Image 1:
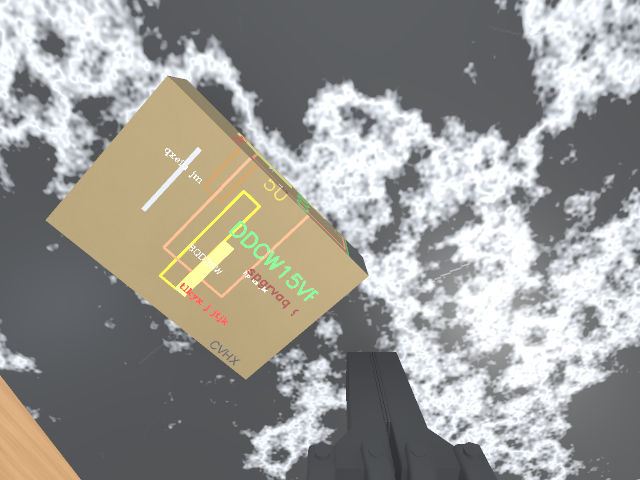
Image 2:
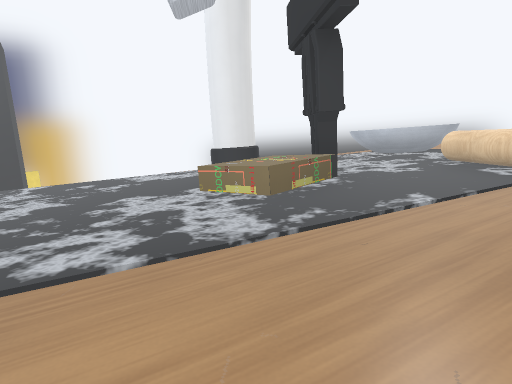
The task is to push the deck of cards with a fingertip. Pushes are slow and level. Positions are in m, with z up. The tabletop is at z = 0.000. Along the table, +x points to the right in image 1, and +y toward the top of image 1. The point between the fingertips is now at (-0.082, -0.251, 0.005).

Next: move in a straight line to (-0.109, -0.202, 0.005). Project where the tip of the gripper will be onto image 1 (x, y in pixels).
(304, 261)

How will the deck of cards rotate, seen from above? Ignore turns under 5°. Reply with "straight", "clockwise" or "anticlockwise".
anticlockwise
